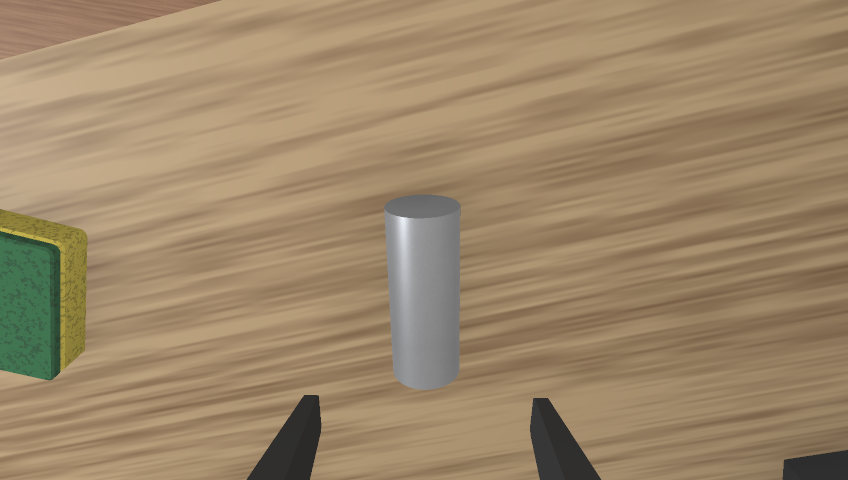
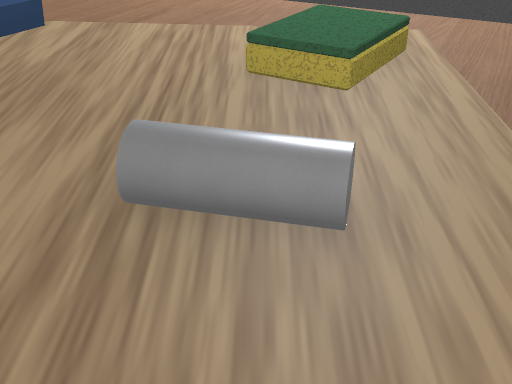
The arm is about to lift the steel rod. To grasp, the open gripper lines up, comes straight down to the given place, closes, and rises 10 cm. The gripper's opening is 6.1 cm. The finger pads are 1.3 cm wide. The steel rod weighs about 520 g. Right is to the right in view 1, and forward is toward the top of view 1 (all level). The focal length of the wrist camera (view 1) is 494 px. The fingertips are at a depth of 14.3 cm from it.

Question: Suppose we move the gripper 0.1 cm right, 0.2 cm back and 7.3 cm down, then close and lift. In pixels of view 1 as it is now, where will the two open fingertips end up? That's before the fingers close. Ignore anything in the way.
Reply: (357, 294) and (500, 296)

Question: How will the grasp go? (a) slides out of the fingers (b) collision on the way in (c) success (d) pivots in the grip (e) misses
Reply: a

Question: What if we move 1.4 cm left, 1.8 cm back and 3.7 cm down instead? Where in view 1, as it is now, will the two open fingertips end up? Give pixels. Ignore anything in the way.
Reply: (308, 378) and (471, 380)

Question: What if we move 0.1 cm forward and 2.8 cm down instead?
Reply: (336, 350) and (516, 352)

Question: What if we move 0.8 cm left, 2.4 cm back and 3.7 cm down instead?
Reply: (324, 392) and (486, 394)
